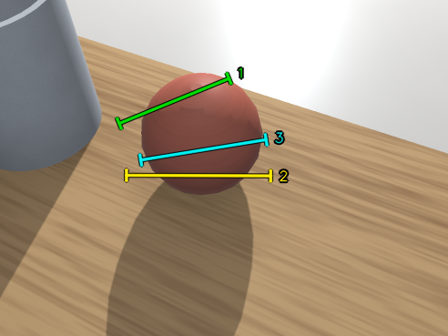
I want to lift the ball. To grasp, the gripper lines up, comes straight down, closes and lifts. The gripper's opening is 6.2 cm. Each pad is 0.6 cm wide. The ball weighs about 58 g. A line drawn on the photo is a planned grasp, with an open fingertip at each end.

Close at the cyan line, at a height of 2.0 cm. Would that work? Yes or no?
Yes
